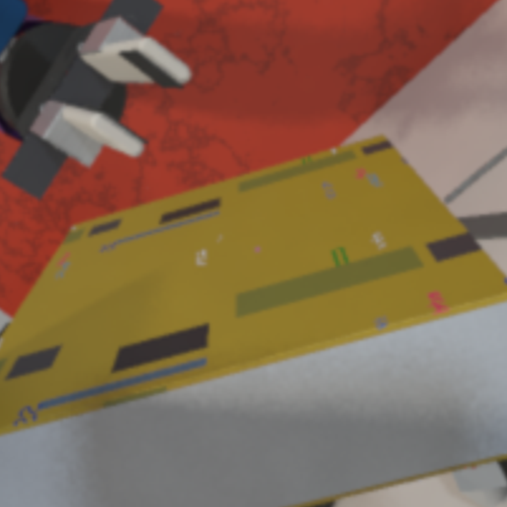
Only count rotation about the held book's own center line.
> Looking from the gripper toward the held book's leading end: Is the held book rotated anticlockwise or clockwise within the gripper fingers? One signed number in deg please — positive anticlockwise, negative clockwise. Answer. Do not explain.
17

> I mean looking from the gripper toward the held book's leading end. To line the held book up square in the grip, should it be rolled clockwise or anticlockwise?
clockwise

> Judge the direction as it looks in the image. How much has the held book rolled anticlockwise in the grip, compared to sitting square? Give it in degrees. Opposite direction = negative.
17

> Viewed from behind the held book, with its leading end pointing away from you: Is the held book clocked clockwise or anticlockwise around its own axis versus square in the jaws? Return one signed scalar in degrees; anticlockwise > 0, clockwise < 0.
17
